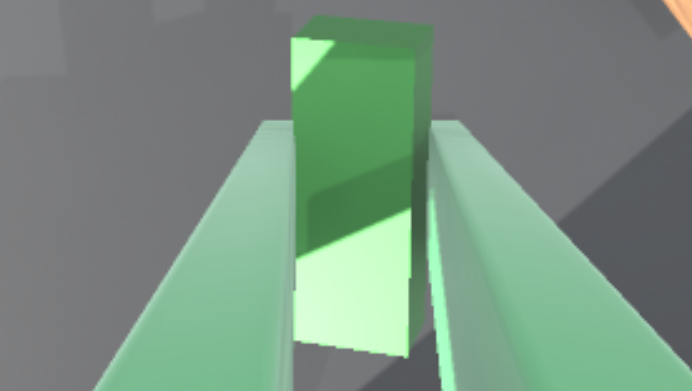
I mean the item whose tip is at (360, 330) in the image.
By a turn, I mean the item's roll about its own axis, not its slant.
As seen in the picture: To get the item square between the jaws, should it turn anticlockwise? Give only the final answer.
yes
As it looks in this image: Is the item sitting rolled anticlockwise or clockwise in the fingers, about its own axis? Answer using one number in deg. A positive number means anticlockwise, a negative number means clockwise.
-17
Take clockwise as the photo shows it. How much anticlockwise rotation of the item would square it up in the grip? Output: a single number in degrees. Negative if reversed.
17
